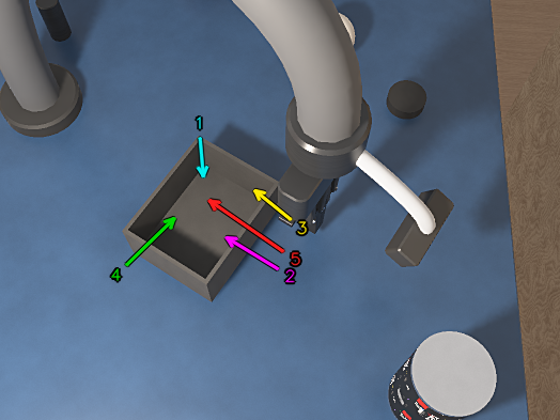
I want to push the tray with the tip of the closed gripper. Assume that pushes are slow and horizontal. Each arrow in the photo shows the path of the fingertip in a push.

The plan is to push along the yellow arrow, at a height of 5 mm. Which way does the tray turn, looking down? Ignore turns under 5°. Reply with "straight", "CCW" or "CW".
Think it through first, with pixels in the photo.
The push goes from [290, 219] to [255, 190].
In the photo, it goes mostly left.
The center of mass is at [205, 220]. Projected to the push's height, it's at [207, 227].
The push's line passes above the center of mass.
Pushing left, above the center of mass, turns it counterclockwise.
Answer: CCW
